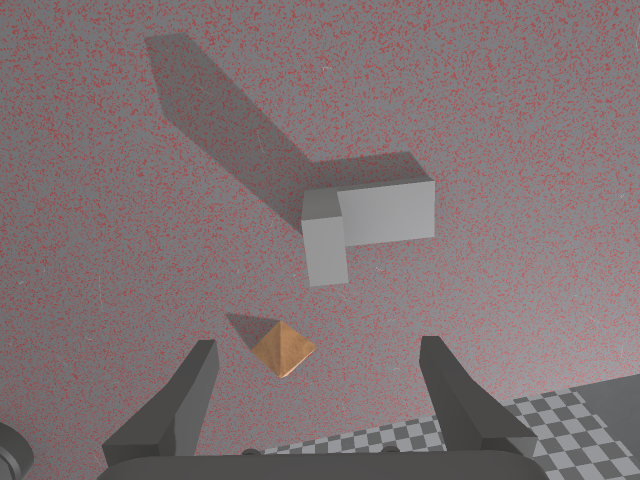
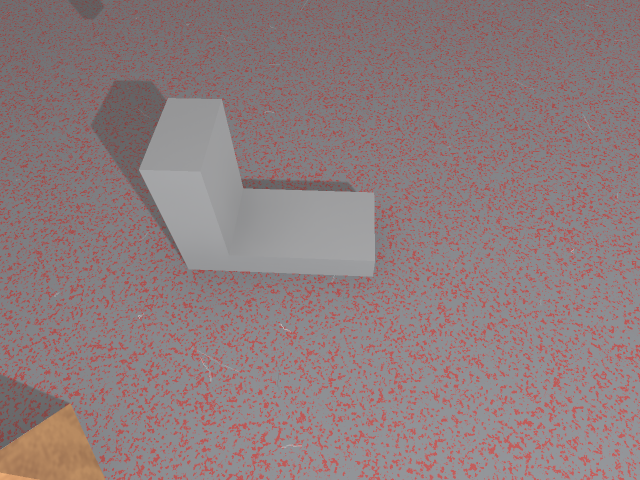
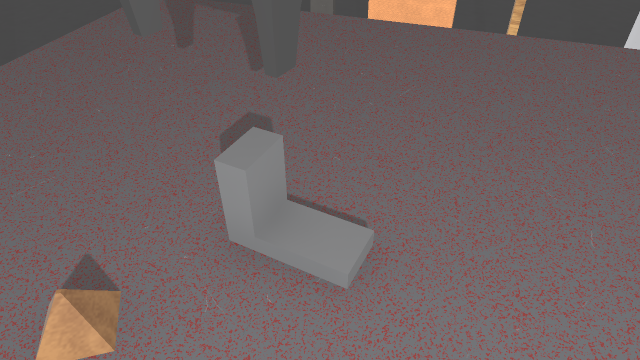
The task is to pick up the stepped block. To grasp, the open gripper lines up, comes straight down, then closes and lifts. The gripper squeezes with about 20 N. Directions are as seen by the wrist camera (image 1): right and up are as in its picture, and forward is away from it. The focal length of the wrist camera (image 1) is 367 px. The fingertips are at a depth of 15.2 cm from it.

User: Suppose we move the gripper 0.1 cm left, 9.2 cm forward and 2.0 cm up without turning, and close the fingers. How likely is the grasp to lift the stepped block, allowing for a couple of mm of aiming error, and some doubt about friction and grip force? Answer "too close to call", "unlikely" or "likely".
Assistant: too close to call
